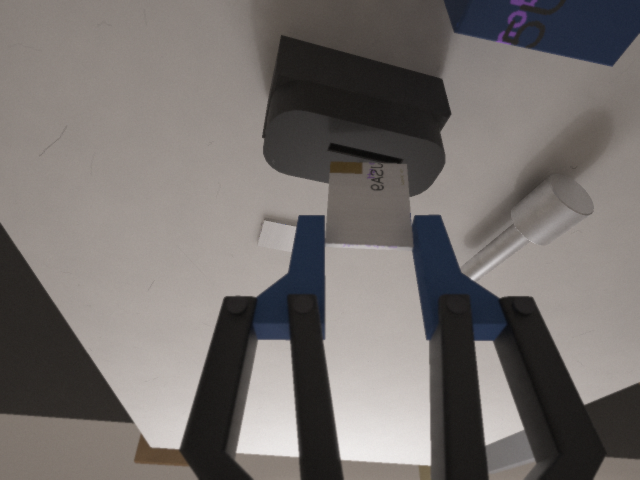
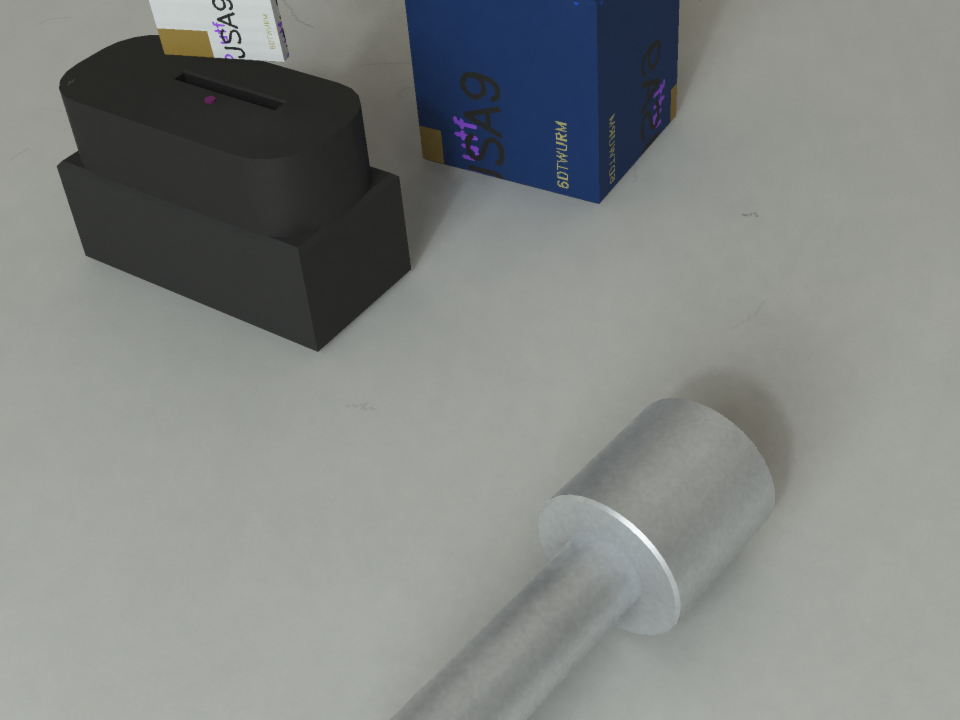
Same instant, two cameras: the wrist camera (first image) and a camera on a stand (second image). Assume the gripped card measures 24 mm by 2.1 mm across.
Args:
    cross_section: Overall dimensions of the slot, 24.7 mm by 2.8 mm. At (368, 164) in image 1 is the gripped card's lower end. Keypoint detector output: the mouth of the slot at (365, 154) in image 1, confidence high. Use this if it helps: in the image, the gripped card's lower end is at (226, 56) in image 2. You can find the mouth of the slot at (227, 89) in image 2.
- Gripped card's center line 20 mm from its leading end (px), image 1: (368, 213)
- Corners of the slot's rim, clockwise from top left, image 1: (330, 143), (402, 159), (399, 165), (328, 149)
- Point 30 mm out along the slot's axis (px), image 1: (370, 226)
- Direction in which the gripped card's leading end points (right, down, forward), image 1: [0.07, -0.81, 0.58]
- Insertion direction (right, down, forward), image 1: [0.03, -0.80, 0.59]
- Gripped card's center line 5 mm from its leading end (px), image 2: (219, 30)
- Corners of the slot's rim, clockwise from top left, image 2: (173, 77), (183, 70), (284, 101), (274, 108)
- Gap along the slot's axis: 6.0 mm
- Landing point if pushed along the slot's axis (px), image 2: (233, 86)
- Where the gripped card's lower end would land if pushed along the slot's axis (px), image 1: (367, 151)

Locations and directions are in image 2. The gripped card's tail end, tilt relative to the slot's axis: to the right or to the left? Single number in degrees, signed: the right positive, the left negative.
-2

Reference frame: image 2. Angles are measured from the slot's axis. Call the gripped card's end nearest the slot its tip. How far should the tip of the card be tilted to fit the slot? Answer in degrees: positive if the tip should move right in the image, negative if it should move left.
-2°

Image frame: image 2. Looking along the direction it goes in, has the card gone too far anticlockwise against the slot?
Yes

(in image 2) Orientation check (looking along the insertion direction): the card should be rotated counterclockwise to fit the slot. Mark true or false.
False

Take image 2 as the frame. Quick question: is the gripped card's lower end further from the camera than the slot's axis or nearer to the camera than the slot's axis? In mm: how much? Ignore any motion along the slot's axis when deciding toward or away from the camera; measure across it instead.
0.8 mm further

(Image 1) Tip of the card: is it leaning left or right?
Right.

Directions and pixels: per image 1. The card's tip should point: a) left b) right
a
